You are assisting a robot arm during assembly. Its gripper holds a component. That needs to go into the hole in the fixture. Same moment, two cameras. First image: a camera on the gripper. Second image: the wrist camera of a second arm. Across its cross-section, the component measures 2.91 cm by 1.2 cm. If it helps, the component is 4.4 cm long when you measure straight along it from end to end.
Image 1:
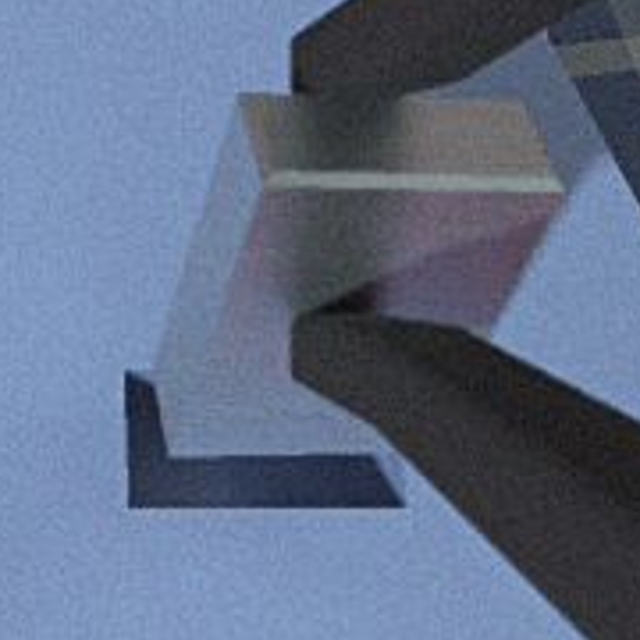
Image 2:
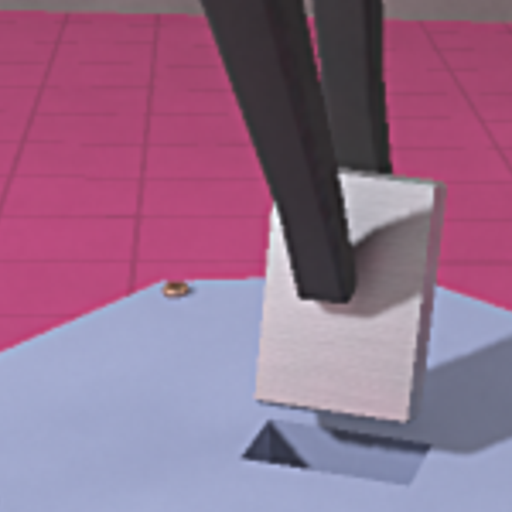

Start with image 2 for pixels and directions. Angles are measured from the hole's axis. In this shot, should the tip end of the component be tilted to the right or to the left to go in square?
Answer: It should be tilted to the right.
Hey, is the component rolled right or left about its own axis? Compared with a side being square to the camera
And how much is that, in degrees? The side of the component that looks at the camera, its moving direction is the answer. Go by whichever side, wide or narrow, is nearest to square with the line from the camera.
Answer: 14° left
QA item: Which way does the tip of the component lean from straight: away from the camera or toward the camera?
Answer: The tip leans 21° toward the camera.
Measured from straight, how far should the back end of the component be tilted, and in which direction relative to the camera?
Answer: 21°, toward the camera
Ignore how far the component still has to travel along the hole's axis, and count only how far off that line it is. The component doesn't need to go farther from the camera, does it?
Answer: No, it doesn't.
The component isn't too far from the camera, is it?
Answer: Yes, it is.
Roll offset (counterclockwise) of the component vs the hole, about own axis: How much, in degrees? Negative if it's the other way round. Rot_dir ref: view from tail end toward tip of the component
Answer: +2
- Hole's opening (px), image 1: [265, 439]
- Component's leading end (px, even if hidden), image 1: [284, 414]
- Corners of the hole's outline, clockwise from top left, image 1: [123, 369], [394, 375], [406, 508], [128, 507]
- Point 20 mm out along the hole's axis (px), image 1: [319, 396]
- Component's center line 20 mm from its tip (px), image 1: [332, 301]
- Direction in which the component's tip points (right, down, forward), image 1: [-0.17, 0.66, 0.73]
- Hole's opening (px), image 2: [337, 451]
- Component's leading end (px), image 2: [337, 411]
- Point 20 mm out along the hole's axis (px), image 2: [335, 356]
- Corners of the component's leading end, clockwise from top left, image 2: [260, 404], [276, 398], [413, 419], [402, 425]
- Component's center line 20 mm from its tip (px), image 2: [349, 305]
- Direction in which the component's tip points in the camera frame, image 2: [-0.12, 0.97, 0.22]
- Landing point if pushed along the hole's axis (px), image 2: [338, 448]
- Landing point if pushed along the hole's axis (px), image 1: [264, 431]
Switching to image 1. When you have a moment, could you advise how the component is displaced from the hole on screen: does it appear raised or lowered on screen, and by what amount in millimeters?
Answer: Raised, 1.0 mm
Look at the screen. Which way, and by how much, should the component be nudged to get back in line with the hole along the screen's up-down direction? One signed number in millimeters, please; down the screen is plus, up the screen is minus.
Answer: +1.0 mm
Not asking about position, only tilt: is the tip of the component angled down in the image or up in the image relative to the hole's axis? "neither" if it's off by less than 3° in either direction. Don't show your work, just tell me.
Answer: Down
